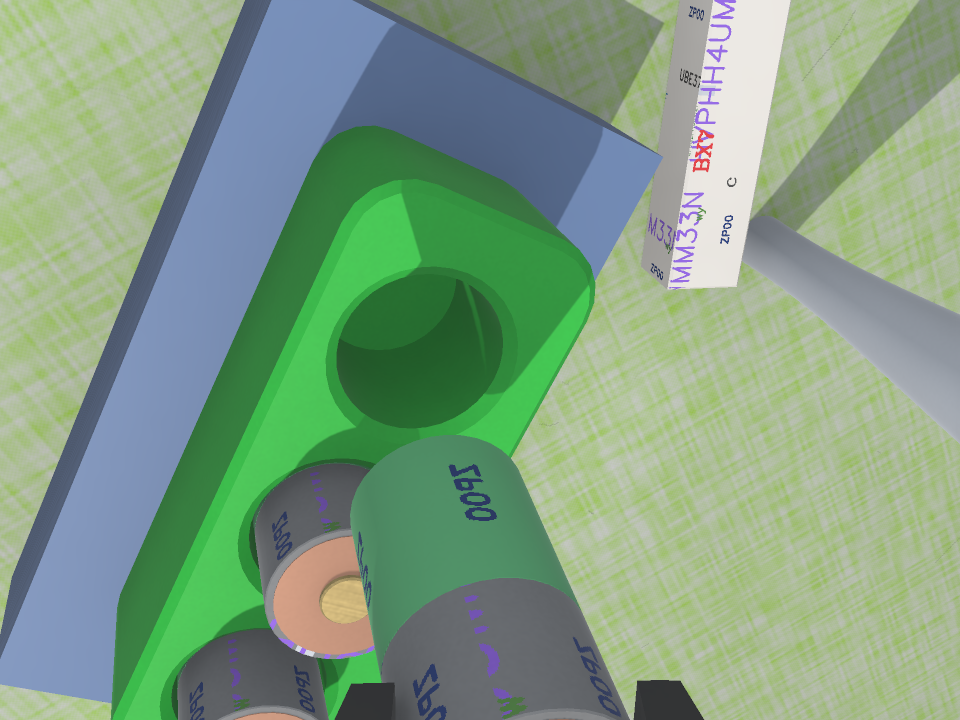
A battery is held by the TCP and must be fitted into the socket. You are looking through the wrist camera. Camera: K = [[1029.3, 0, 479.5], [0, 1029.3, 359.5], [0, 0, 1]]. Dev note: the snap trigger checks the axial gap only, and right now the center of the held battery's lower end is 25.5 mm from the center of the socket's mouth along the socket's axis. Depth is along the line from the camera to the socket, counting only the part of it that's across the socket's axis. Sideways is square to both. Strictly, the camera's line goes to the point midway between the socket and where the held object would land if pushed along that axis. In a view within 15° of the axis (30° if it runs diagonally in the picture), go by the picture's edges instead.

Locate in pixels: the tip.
[438, 507]
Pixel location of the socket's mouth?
[424, 359]
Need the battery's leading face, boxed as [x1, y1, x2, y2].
[349, 433, 523, 574]
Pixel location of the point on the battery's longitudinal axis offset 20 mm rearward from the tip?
[468, 601]
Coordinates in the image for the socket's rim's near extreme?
[391, 287]
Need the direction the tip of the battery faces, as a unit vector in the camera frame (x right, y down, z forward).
[-0.23, -0.50, 0.84]
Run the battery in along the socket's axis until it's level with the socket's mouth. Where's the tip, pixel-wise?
[403, 422]
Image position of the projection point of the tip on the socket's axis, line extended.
[463, 435]
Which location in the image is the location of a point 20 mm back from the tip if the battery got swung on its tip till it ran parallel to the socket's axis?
[474, 592]
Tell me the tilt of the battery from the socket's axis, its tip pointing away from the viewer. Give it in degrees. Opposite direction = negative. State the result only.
-3
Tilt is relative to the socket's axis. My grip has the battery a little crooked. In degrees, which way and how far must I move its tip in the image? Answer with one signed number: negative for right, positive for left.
3°
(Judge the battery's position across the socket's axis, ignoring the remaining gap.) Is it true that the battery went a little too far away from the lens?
Yes
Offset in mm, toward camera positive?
-9.4 mm
